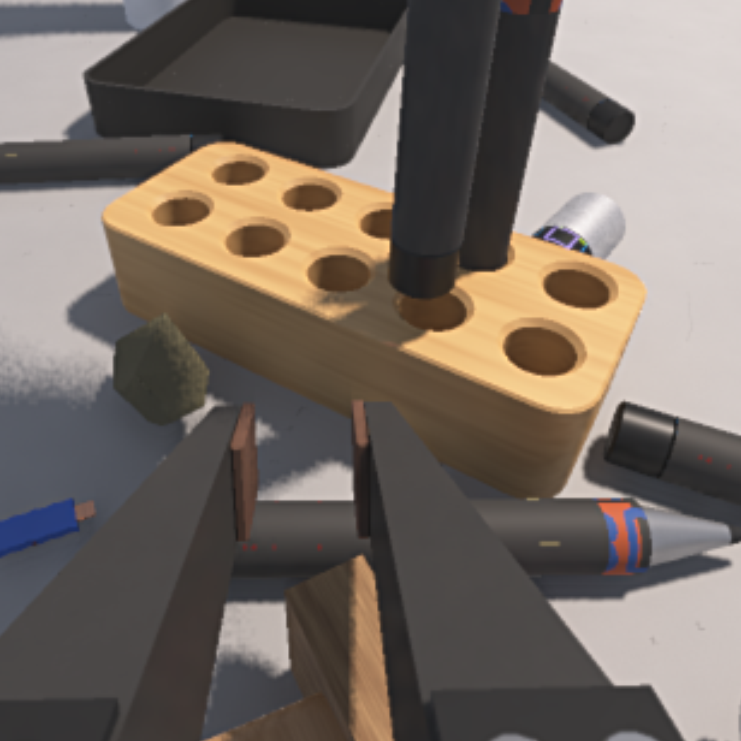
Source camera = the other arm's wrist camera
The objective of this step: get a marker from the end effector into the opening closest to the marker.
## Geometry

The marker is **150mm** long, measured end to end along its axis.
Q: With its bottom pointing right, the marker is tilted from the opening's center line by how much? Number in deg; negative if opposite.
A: 0.1
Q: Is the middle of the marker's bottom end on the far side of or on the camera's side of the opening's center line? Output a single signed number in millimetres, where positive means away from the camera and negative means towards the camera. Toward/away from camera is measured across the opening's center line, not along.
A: -4.4
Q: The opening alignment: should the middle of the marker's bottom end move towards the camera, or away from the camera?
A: away
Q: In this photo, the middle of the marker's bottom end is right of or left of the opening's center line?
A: left
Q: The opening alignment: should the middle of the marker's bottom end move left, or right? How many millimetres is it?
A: right, 4.2 mm
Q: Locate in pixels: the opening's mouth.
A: [433, 304]
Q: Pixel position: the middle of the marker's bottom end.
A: [421, 280]
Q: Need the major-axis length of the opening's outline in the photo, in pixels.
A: 69 px
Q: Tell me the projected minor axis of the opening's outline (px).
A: 43 px
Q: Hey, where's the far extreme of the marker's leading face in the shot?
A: [423, 262]
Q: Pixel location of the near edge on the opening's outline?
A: [430, 326]
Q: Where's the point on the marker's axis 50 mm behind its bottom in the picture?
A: [442, 103]
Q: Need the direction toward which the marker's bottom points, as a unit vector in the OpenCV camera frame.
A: [0.00, 0.75, 0.67]
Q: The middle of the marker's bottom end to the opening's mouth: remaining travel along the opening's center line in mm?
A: 11.5 mm
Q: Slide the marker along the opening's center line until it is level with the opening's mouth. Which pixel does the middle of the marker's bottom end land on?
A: [417, 312]
